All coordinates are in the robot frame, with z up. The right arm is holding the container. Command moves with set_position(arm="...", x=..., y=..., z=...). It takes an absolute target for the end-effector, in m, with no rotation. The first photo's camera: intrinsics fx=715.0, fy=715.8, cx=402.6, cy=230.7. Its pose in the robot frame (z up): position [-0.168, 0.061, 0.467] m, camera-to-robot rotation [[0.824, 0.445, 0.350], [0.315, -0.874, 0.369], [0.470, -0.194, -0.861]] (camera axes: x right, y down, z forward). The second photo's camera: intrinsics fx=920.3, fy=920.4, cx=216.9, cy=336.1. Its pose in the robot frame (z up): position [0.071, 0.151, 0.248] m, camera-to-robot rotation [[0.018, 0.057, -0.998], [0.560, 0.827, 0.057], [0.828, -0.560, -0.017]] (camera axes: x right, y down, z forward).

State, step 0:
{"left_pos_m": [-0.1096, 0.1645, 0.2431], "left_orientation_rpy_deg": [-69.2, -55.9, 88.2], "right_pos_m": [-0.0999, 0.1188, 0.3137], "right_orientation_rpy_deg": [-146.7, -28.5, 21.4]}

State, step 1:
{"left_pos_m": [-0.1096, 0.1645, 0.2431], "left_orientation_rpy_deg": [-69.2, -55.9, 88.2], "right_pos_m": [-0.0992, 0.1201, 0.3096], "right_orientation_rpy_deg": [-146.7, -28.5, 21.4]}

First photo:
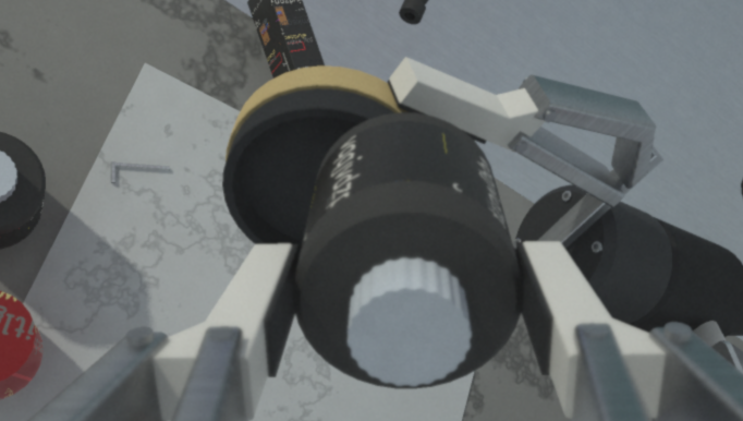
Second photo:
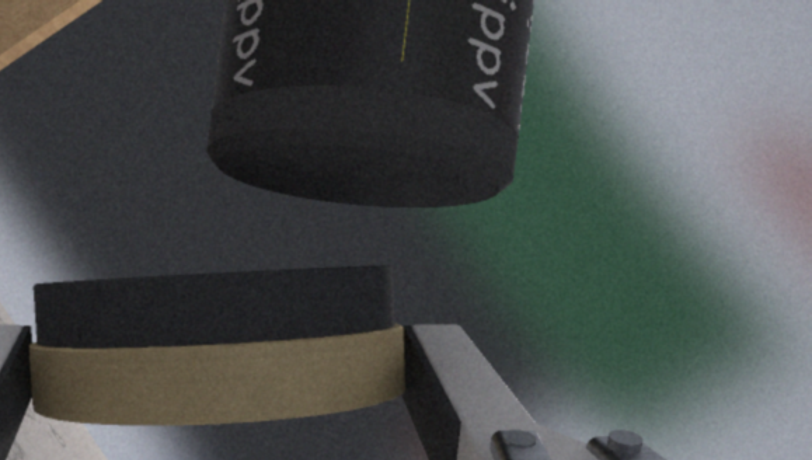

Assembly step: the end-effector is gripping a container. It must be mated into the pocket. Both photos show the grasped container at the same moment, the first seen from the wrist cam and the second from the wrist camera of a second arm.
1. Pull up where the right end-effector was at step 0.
[-0.0999, 0.1188, 0.3137]
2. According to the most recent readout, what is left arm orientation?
[-69.2, -55.9, 88.2]
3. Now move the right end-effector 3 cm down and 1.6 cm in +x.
set_position(arm="right", x=-0.0832, y=0.1201, z=0.2796)
